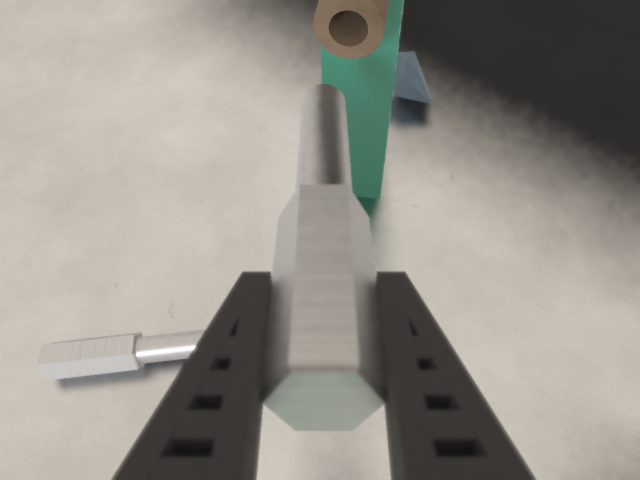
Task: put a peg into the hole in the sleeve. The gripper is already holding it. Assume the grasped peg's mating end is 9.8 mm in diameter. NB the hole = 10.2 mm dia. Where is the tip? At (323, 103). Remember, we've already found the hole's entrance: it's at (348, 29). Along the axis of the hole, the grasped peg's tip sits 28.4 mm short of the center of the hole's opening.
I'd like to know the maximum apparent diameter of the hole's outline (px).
40

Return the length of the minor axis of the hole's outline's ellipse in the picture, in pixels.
35

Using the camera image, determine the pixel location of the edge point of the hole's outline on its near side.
(352, 11)

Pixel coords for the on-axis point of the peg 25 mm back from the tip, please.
(323, 161)

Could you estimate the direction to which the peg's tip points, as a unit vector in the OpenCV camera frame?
[0.00, -0.65, 0.76]

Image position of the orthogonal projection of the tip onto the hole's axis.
(331, 105)

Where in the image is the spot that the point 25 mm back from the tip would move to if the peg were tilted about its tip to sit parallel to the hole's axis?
(303, 189)

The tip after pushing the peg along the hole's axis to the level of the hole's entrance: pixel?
(341, 26)

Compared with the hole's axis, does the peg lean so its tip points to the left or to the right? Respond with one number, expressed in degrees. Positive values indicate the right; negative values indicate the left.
-6

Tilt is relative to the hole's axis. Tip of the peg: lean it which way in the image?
Right

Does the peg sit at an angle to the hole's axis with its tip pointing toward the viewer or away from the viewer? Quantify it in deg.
18° away

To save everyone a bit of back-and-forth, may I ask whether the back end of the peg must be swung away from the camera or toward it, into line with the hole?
Away

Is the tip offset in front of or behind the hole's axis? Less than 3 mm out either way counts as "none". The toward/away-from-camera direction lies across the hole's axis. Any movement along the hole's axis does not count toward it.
none
